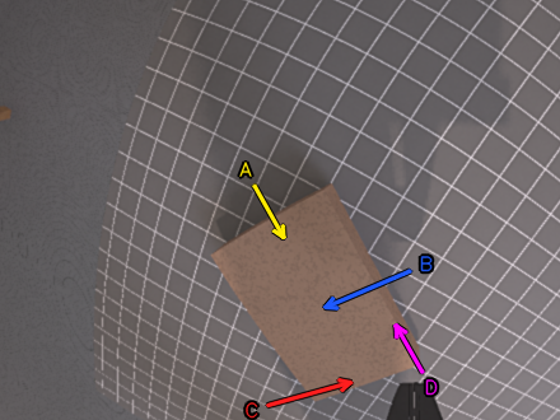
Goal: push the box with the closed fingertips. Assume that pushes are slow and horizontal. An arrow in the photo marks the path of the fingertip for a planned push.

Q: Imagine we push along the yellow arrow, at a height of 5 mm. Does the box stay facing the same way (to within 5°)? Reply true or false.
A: true
